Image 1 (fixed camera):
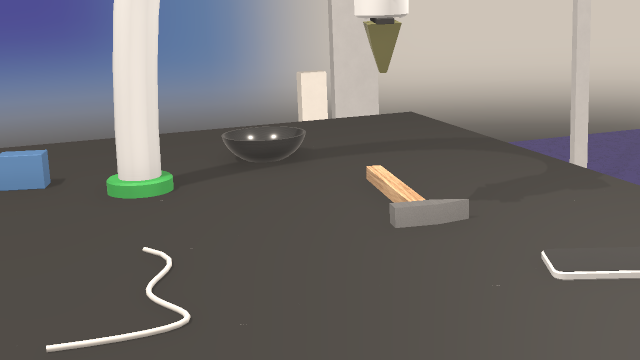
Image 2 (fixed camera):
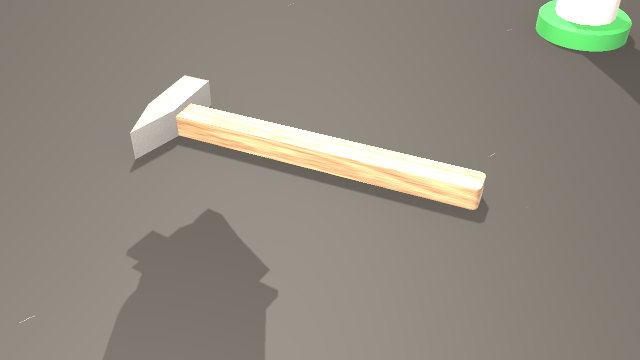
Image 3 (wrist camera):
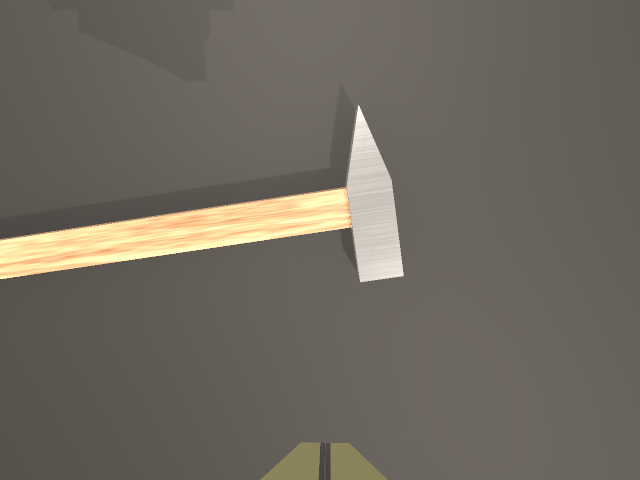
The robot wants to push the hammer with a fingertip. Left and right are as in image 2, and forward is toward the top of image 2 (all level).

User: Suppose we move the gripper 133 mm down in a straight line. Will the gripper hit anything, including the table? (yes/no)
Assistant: no
